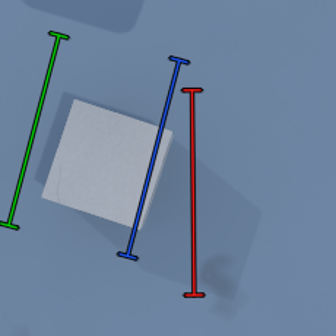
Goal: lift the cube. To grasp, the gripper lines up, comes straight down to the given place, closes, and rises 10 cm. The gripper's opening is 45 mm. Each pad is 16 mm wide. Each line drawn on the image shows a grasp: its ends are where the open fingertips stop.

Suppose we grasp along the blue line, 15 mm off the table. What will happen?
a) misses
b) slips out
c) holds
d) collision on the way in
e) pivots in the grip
c
